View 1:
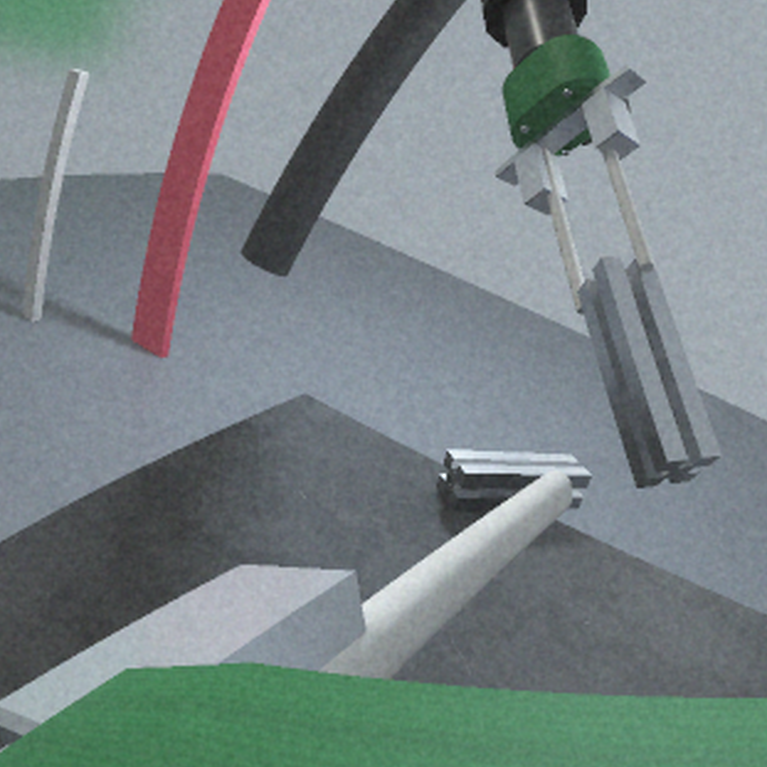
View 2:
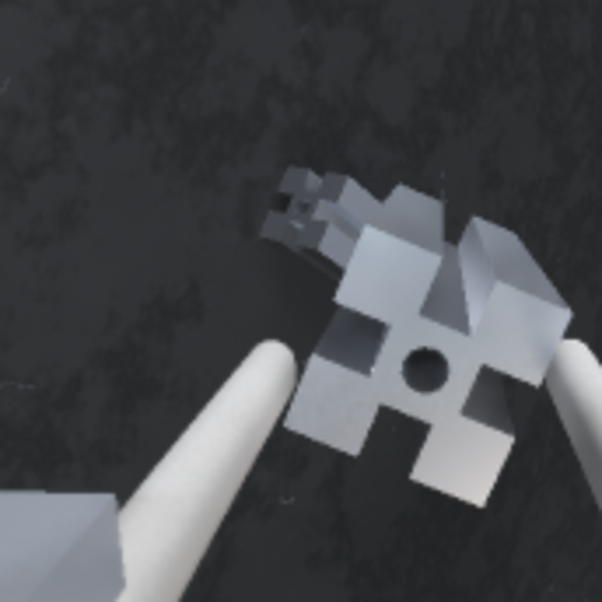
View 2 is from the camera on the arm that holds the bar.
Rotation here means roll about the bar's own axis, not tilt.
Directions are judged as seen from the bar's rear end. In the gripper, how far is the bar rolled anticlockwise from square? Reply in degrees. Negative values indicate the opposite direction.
-23.5
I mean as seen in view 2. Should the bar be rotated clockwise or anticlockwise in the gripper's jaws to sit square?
Anticlockwise
